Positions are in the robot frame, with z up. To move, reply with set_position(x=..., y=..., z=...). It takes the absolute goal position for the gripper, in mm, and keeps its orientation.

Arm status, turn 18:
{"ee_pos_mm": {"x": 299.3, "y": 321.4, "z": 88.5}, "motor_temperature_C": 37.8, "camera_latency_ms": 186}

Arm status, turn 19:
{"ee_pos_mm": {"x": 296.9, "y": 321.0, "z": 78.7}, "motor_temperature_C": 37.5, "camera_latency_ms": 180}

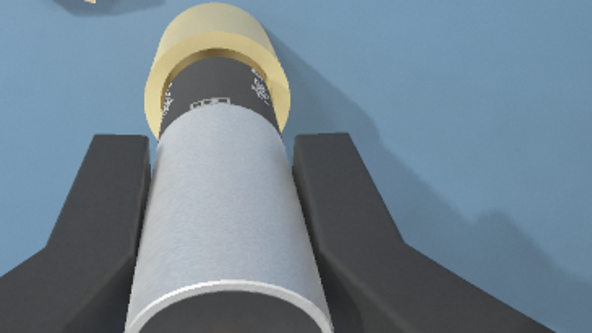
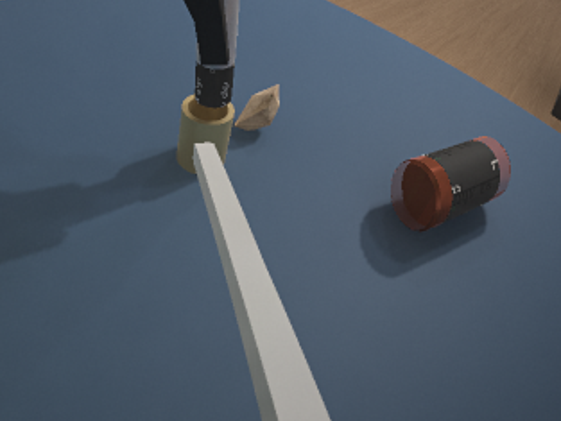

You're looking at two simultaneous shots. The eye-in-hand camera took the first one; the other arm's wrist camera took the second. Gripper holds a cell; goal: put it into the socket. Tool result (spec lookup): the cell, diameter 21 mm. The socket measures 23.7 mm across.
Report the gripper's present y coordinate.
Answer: 321.0 mm

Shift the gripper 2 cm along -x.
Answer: set_position(x=276.9, y=321.0, z=78.7)

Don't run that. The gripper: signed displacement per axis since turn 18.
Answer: {"x": -2.4, "y": -0.4, "z": -9.8}
